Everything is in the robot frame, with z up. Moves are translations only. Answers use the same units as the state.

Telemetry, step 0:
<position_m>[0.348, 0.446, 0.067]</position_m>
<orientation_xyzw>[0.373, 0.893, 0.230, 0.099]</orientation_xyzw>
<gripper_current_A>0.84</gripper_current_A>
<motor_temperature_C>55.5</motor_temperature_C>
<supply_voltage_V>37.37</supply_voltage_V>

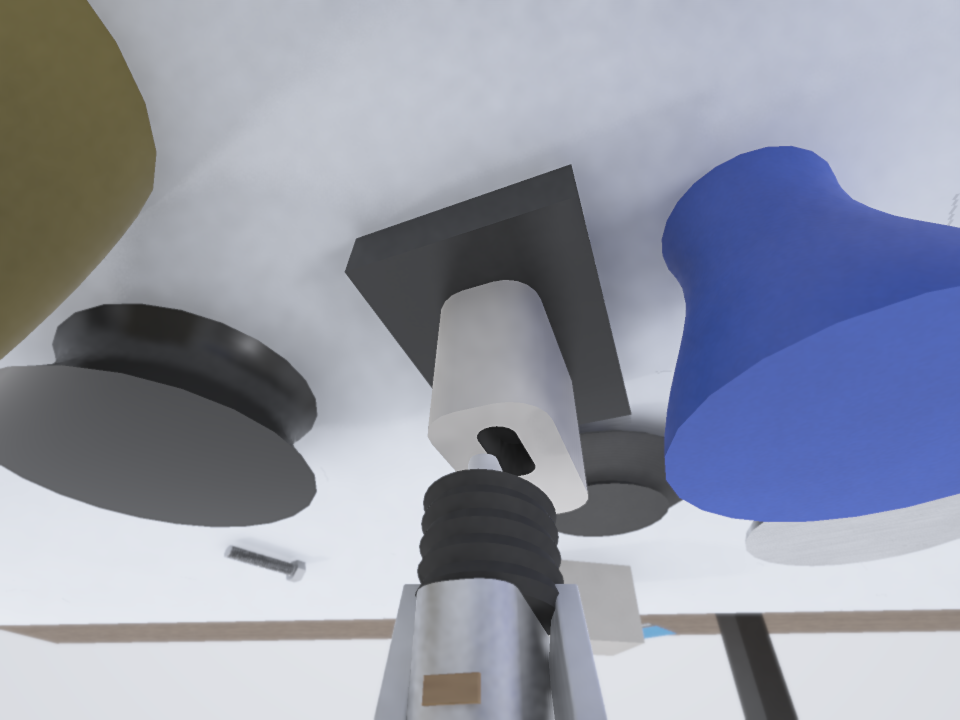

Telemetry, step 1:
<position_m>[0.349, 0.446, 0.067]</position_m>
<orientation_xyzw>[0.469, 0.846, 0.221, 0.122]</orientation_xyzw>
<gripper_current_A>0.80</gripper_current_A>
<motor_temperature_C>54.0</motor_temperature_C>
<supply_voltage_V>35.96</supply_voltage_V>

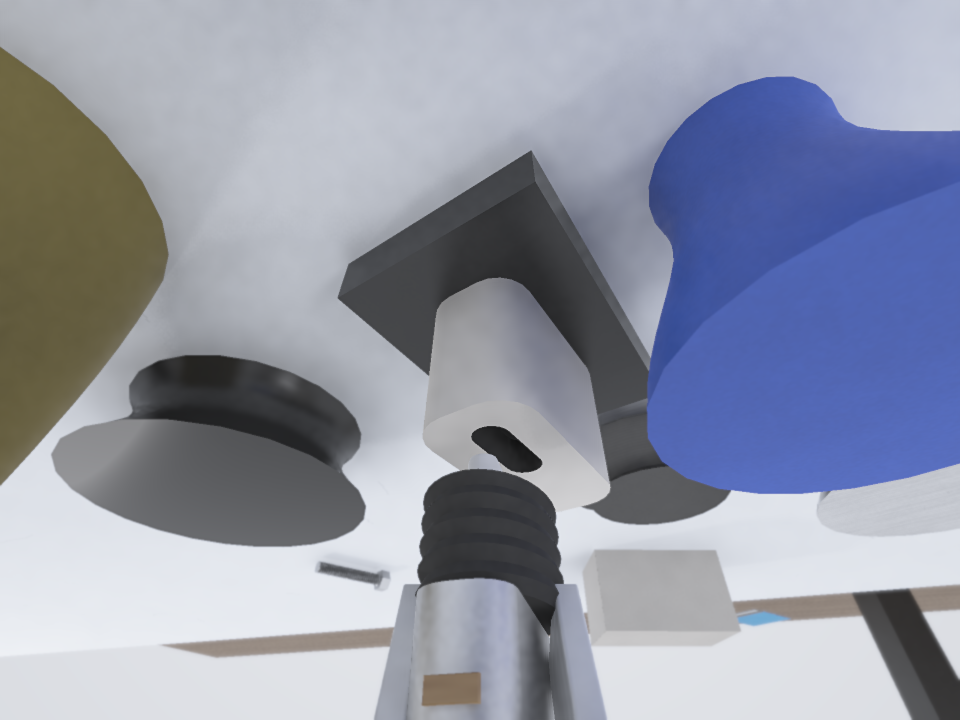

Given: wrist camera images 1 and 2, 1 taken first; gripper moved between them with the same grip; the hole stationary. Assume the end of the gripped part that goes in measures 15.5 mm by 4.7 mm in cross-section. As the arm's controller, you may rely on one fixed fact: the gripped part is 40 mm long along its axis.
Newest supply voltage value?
35.96 V
